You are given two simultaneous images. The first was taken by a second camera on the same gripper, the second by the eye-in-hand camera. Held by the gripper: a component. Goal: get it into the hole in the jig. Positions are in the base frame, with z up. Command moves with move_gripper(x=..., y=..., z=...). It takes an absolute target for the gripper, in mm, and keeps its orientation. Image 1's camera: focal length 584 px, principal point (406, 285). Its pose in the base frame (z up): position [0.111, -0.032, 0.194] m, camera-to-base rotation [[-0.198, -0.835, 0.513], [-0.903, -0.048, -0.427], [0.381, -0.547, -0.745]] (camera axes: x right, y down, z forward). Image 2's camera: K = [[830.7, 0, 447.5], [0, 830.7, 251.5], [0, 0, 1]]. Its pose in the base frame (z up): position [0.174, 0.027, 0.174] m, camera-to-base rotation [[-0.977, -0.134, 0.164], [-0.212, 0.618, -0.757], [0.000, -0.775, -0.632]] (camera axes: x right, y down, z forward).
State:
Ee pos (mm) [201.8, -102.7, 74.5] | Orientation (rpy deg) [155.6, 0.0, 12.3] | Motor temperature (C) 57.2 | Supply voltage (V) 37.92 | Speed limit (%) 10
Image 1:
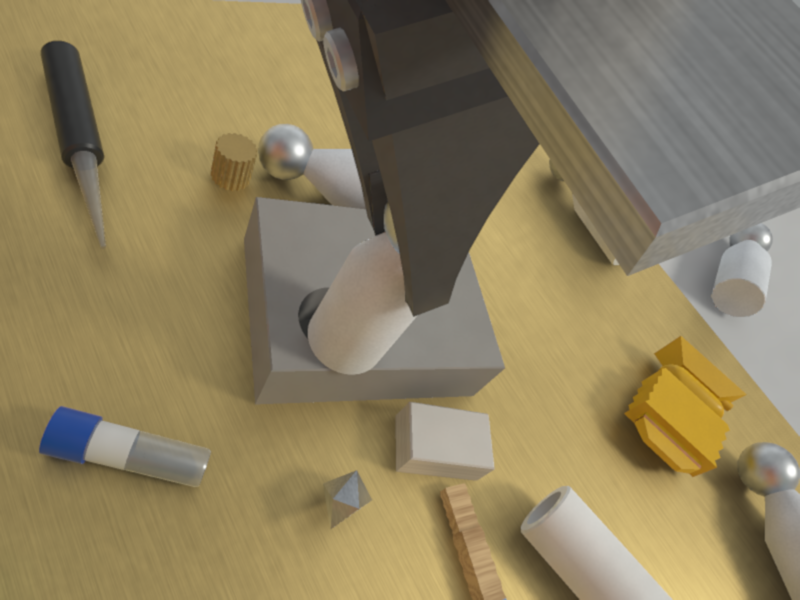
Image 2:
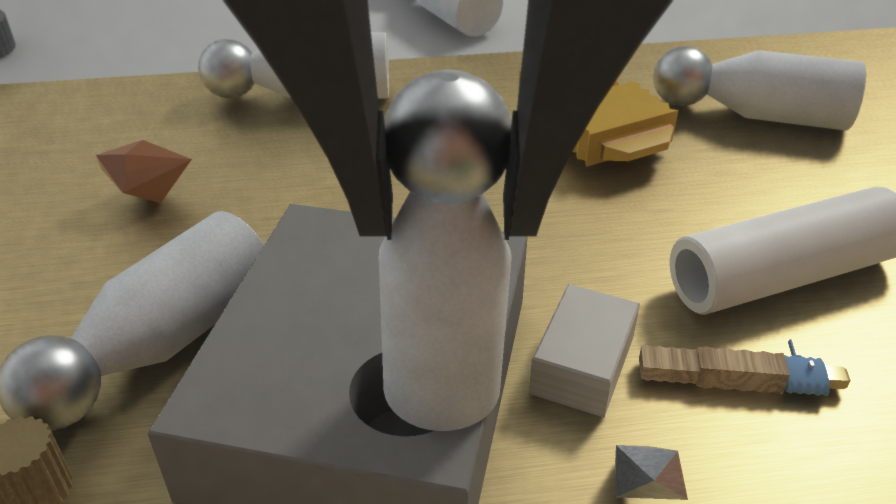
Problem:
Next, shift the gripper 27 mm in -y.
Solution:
move_gripper(x=201.8, y=-129.7, z=74.5)

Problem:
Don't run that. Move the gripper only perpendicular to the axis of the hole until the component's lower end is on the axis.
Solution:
move_gripper(x=209.5, y=-100.7, z=74.5)

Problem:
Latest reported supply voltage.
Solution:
37.92 V
